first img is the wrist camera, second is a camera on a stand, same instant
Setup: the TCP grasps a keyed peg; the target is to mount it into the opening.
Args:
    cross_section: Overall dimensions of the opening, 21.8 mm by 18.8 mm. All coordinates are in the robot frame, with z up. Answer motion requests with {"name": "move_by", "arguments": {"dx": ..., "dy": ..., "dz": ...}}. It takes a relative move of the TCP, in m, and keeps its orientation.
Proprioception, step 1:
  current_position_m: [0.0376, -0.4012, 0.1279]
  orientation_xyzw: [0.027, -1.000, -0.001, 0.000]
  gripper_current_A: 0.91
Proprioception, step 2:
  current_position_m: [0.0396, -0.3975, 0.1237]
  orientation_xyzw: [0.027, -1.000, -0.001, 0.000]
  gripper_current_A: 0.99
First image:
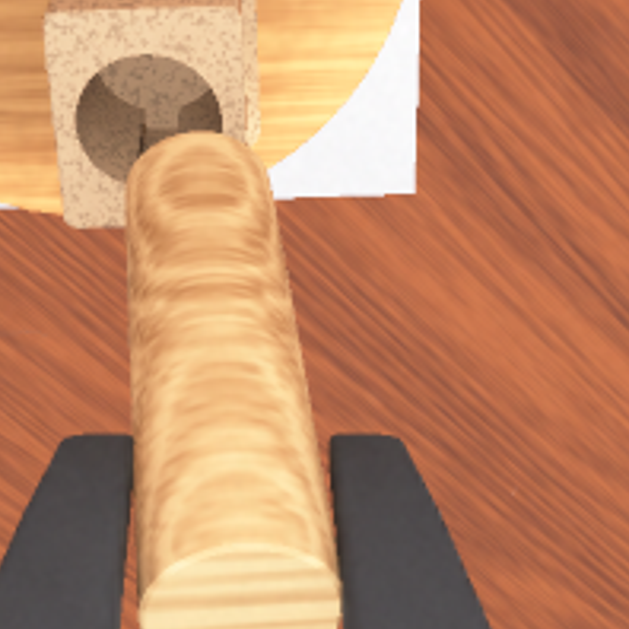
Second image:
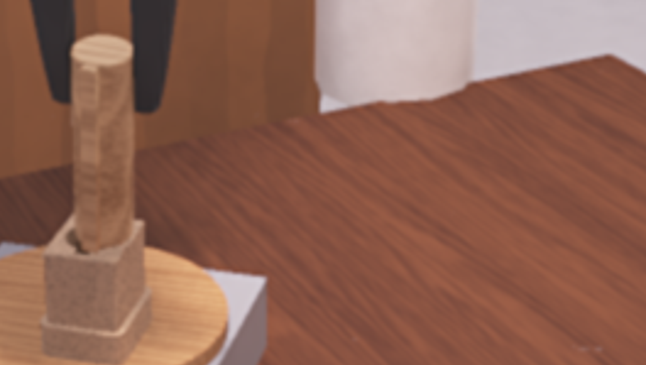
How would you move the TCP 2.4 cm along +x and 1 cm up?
{"name": "move_by", "arguments": {"dx": 0.0240, "dy": 0.0000, "dz": 0.0100}}
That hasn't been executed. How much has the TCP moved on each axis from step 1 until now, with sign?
[0.0020, 0.0037, -0.0042]
